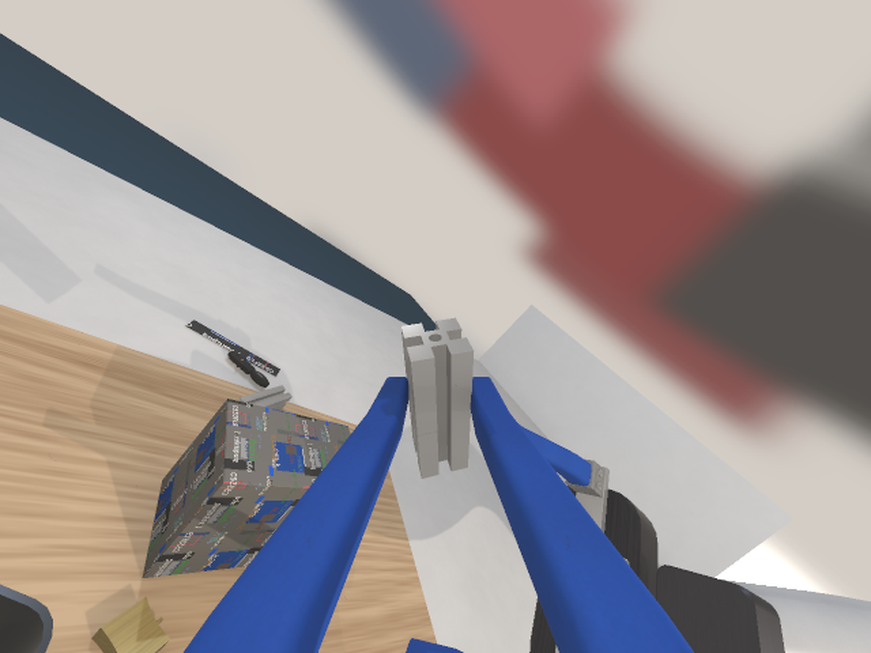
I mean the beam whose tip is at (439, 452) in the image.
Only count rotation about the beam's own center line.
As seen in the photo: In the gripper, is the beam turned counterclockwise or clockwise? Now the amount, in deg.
Counterclockwise, 14°
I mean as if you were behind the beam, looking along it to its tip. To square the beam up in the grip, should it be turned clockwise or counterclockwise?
Clockwise
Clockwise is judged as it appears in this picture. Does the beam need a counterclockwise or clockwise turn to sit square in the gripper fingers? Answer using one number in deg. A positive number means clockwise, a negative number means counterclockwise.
+14
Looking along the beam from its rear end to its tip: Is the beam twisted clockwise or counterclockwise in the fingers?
Counterclockwise
